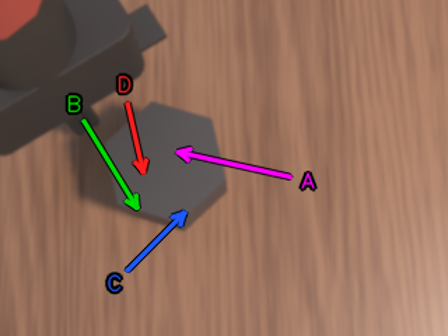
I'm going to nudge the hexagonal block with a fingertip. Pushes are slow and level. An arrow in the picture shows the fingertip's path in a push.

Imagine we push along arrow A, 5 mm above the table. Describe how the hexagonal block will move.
It slides, and turns counterclockwise by about 20° (seen from above).
